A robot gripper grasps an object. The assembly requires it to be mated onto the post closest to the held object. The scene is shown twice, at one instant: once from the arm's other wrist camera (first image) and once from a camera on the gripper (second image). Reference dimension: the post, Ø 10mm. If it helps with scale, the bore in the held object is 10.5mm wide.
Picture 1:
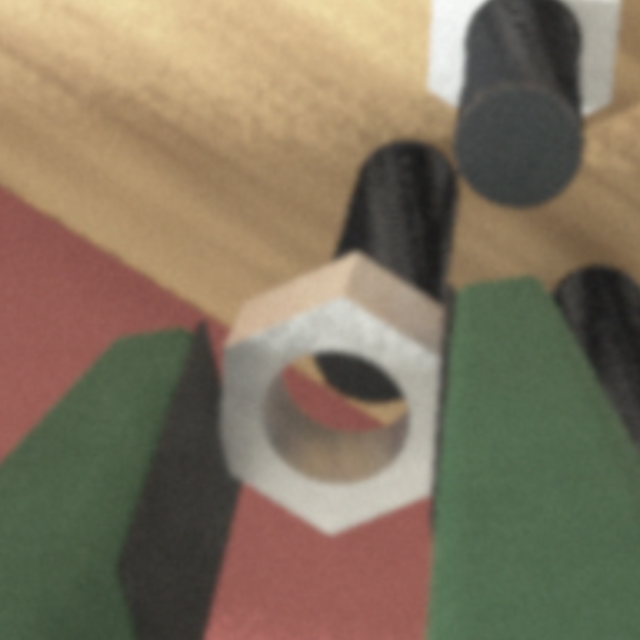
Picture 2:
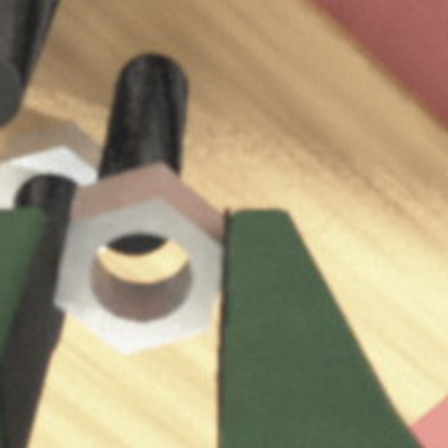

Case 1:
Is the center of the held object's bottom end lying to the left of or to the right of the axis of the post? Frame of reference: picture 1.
Left

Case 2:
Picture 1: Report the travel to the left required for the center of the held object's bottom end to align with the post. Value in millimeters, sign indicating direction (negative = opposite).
-1.3

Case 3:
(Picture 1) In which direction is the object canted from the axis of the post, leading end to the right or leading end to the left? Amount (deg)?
Right, 2°
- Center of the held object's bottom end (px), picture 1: (351, 367)
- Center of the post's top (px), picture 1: (374, 349)
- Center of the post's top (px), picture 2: (133, 220)
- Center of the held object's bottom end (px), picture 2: (143, 238)
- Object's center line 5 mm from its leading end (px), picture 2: (141, 261)
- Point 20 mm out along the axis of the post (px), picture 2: (118, 317)
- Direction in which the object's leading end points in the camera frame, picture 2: [-0.05, -0.41, 0.91]
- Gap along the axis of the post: 3.7 mm
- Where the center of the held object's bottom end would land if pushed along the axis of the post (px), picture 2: (145, 222)
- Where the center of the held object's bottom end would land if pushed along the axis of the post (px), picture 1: (356, 347)

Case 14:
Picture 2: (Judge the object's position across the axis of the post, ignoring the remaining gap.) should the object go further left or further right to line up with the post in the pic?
further left
